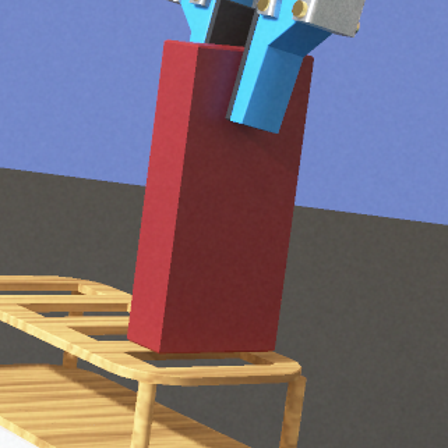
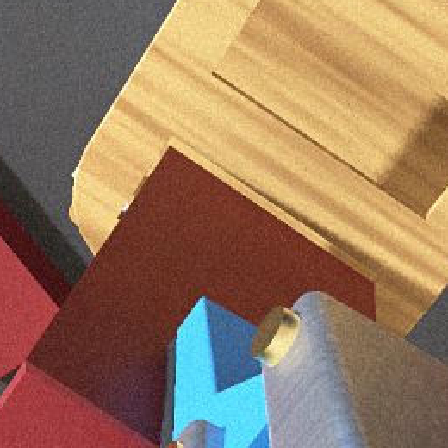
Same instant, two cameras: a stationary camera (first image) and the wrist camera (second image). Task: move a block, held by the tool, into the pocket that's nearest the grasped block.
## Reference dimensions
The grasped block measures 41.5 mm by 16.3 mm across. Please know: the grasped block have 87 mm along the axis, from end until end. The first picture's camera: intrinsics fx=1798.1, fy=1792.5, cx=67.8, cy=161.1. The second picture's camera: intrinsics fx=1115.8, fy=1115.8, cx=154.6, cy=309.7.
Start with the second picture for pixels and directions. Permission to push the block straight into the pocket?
Yes. It's lined up and straight, so slide it straight in.
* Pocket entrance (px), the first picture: [200, 358]
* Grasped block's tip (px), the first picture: [201, 346]
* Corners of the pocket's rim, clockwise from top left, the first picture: [122, 351], [240, 349], [278, 364], [157, 367]
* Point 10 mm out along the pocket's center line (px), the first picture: [205, 324]
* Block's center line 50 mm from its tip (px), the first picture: [223, 176]
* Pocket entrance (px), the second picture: [247, 246]
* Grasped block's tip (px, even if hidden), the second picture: [246, 251]
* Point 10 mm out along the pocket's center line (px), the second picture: [240, 266]
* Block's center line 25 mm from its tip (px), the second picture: [229, 305]
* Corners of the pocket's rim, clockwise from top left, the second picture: [171, 135], [380, 276], [318, 352], [116, 218]
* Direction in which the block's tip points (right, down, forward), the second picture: [0.17, -0.37, 0.91]
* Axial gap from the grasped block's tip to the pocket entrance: 3 mm
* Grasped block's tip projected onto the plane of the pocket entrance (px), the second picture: [248, 244]
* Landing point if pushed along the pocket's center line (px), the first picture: [199, 357]

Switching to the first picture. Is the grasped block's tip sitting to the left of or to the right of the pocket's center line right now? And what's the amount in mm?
0 mm
